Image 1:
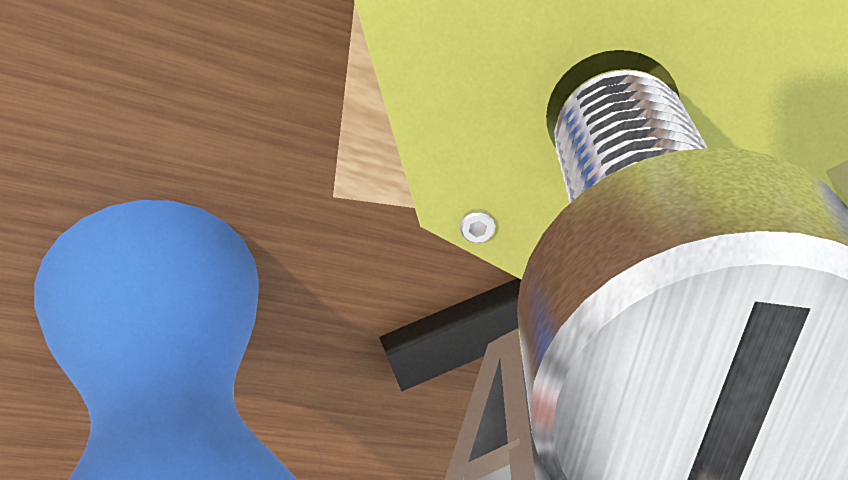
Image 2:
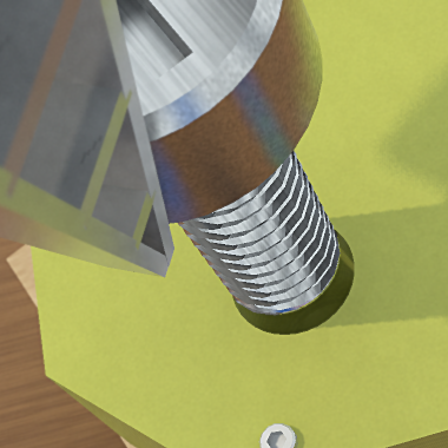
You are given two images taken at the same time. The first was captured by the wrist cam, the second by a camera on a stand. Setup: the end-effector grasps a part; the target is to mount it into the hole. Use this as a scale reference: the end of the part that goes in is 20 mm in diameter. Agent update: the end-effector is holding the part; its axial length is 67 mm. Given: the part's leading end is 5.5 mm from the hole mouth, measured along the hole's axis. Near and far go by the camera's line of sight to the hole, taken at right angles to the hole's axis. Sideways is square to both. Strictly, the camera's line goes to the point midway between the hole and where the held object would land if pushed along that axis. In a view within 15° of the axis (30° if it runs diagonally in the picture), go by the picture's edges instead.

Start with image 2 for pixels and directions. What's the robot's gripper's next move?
It's lined up and straight, so push it straight in.
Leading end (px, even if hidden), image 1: (618, 128)
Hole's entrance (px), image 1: (613, 114)
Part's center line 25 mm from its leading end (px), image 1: (649, 204)
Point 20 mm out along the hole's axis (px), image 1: (635, 169)
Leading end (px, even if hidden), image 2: (282, 260)
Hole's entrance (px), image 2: (291, 275)
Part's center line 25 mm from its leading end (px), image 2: (234, 183)
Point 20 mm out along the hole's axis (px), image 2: (256, 218)
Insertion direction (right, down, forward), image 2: [0.28, 0.39, 0.88]
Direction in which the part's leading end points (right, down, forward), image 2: [0.27, 0.39, 0.88]
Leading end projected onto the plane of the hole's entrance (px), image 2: (291, 275)
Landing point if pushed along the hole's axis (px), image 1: (612, 113)
